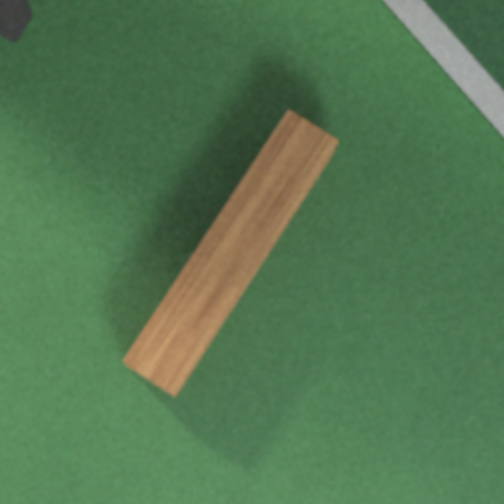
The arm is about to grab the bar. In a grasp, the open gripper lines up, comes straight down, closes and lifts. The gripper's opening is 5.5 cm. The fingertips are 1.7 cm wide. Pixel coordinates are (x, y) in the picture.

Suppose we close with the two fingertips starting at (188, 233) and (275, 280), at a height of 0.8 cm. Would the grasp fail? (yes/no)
no
